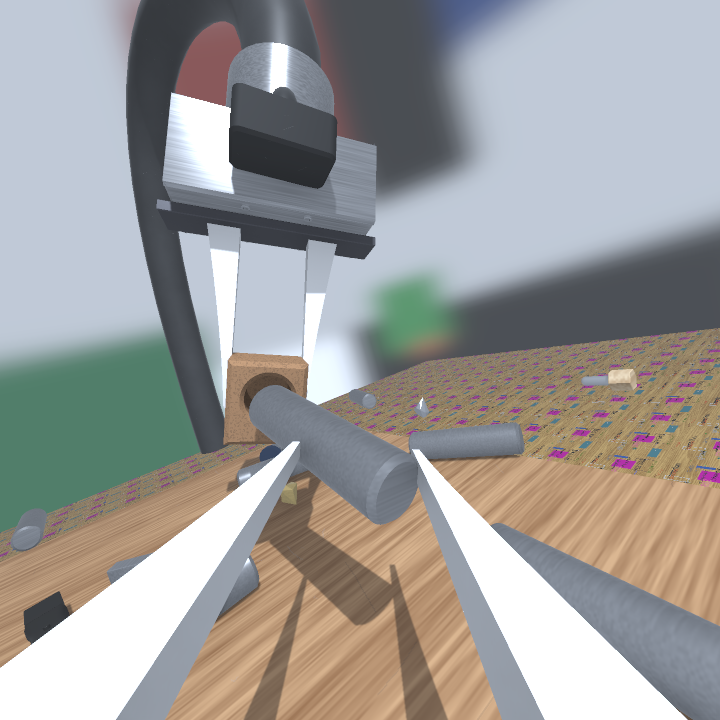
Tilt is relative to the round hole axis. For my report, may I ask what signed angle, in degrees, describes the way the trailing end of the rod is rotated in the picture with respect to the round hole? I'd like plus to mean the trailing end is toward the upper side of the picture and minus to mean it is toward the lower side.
-6°
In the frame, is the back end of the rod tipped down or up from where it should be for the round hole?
down
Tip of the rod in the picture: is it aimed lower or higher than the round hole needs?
higher
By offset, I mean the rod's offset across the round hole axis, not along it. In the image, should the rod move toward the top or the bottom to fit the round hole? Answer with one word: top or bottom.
top
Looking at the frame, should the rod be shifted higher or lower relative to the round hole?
Higher
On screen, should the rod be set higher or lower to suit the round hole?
higher
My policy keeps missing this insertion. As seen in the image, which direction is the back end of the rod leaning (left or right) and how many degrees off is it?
Right, 24 degrees
